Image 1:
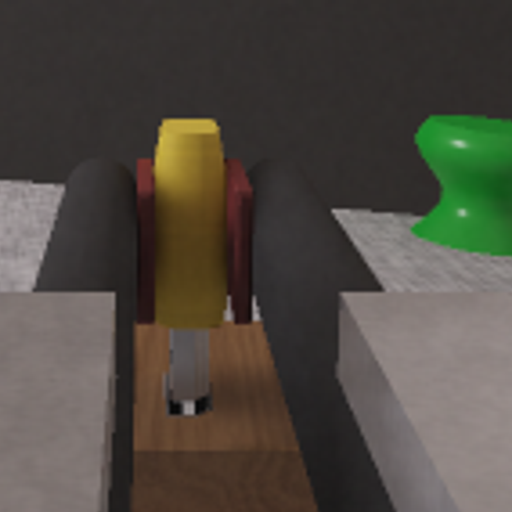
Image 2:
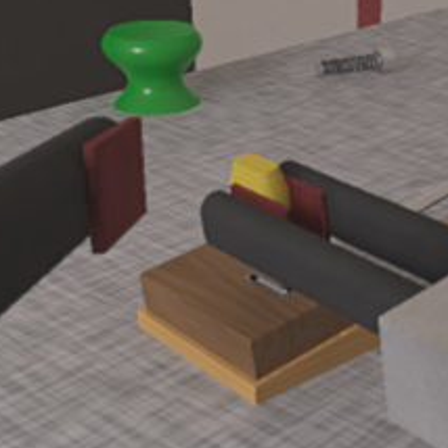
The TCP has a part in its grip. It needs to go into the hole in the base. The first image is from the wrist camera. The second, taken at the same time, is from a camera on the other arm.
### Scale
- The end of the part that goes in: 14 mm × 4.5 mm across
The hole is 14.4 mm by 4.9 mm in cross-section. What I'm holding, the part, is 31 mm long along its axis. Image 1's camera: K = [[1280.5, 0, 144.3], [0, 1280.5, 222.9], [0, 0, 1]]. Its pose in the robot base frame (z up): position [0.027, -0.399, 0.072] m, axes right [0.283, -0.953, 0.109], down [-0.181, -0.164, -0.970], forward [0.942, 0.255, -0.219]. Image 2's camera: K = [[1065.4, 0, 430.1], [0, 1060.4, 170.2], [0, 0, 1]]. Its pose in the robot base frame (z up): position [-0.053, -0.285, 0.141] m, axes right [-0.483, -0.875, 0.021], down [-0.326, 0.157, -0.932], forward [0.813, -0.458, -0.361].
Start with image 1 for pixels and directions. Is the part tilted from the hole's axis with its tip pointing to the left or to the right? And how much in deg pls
0°
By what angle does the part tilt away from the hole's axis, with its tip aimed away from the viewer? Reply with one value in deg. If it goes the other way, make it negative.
0
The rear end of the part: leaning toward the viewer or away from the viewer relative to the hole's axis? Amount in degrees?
0°
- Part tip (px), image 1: (188, 382)
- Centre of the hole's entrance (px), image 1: (188, 394)
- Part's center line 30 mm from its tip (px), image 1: (189, 138)
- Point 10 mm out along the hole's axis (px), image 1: (188, 315)
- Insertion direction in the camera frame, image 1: [0.00, 0.98, 0.22]
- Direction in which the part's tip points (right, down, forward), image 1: [0.00, 0.98, 0.22]
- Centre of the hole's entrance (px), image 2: (272, 282)
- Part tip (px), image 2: (271, 277)
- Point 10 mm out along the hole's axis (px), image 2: (267, 247)
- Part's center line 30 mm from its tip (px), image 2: (256, 168)
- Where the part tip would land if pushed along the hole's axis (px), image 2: (272, 283)
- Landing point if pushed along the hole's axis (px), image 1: (188, 394)
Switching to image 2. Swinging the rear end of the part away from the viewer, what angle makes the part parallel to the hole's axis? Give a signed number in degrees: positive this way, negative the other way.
0
